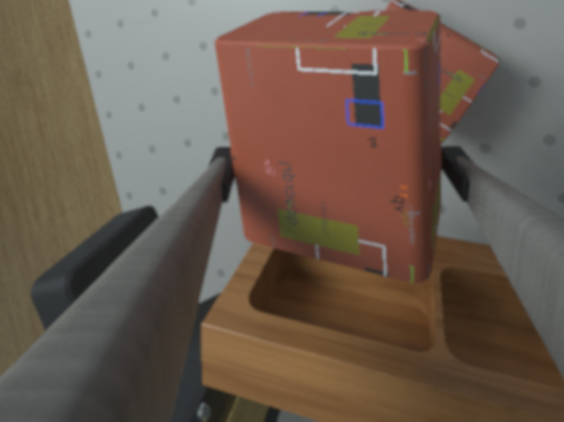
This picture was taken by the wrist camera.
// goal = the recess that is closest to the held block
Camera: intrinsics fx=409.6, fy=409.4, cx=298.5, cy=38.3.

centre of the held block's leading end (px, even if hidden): (344, 218)
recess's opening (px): (344, 283)
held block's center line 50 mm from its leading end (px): (333, 75)
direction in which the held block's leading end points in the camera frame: [0.09, 0.96, 0.26]
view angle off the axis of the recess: 51°
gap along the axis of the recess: 29 mm
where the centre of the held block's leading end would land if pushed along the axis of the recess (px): (341, 298)
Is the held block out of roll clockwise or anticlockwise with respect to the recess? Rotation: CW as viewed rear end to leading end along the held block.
clockwise
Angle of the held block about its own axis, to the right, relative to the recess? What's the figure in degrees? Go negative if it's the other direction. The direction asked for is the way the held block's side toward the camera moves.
-8
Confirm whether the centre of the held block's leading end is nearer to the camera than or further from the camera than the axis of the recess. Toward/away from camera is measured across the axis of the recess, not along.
nearer
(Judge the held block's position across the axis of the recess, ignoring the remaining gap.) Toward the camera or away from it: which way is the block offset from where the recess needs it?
Toward
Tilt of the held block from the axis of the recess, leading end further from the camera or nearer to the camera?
further
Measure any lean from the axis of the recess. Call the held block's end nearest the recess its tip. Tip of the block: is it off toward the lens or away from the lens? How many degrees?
Away from the lens, 7°
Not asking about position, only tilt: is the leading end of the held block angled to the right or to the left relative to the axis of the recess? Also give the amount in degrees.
right, 6°
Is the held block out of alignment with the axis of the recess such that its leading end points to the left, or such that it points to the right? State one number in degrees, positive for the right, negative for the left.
+6
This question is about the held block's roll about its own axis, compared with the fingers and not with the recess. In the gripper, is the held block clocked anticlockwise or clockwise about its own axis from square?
clockwise
